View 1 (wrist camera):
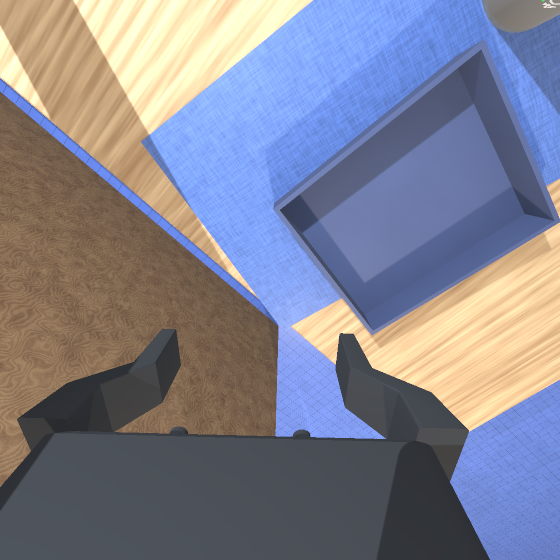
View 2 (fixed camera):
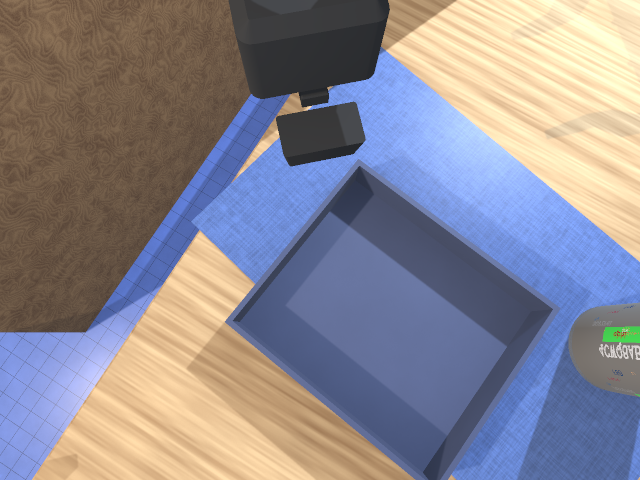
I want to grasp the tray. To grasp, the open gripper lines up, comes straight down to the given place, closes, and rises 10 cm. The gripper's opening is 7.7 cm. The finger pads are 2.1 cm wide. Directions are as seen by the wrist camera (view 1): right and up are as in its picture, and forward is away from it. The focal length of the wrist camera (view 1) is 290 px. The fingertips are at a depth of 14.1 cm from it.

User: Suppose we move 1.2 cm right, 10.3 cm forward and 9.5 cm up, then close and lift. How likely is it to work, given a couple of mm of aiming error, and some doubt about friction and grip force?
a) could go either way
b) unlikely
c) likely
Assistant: a
